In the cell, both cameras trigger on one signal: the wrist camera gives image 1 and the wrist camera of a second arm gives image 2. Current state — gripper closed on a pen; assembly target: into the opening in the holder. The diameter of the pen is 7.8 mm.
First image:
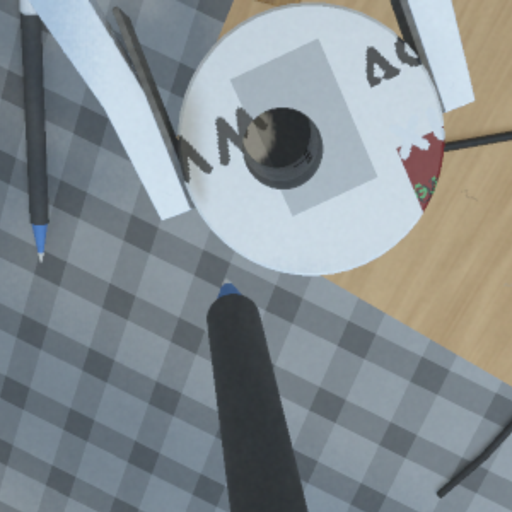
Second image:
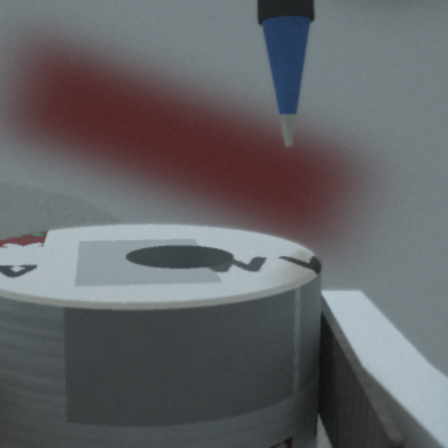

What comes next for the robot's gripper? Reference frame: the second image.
Swing the pen's rear end 7.9° closer to the camera, pivoting on its leading end. Shift the pen 14.1 mm left and 16.7 mm closer to the camera. Then push it straight in.
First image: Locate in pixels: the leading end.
x=226, y=281
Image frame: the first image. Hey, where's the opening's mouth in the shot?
x=282, y=148
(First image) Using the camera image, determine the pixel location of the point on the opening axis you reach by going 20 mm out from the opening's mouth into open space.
x=287, y=160
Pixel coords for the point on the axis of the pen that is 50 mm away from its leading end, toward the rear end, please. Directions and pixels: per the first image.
x=250, y=412
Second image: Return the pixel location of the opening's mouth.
x=179, y=256
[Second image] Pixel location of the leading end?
x=288, y=145
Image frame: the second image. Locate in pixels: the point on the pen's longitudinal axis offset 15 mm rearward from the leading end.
x=286, y=38
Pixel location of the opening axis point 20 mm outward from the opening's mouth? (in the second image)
x=179, y=92
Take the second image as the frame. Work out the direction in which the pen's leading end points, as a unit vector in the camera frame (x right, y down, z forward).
[0.02, 1.00, 0.01]
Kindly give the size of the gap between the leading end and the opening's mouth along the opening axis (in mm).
12.3 mm
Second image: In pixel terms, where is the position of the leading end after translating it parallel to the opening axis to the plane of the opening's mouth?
x=287, y=232
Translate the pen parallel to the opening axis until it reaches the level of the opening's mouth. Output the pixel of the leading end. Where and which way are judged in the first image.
x=227, y=266
